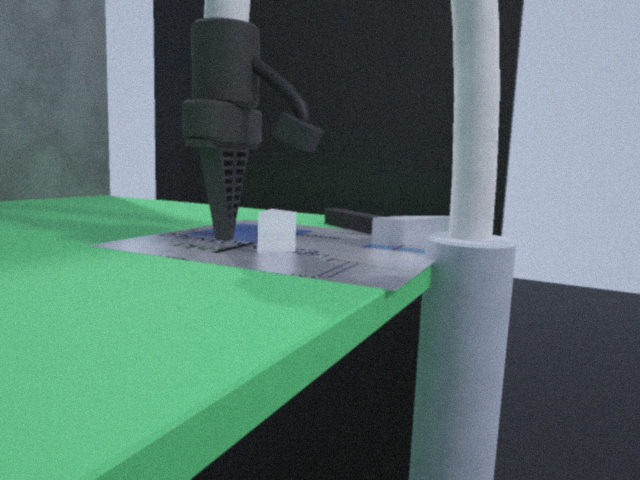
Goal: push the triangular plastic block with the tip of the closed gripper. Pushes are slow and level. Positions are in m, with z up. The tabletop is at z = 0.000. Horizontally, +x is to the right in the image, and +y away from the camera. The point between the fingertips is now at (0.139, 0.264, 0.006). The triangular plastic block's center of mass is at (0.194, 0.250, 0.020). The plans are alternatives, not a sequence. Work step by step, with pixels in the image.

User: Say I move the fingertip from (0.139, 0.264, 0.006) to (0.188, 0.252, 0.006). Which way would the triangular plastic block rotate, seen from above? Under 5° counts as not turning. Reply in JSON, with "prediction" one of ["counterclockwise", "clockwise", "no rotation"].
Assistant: Center of mass: (275, 230)
Path: (224, 239) to (269, 243)
The line of the push goes through the center of mass.
That leaves almost no lever to turn it.
Answer: {"prediction": "no rotation"}

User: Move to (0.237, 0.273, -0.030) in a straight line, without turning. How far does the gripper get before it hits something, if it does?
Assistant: Path of the gripper's tip: (224, 239) to (314, 275)
Height above the table: 0.006 m to -0.030 m
After 0.019 m, a finger hits the table at (246, 247).
Answer: About 0.019 m

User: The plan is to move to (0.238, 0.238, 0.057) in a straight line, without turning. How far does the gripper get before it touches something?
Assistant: Path of the gripper's tip: (224, 239) to (319, 197)
Height above the table: 0.006 m to 0.057 m
After 0.043 m, a finger hits the triangular plastic block at (267, 210).
Answer: About 0.043 m
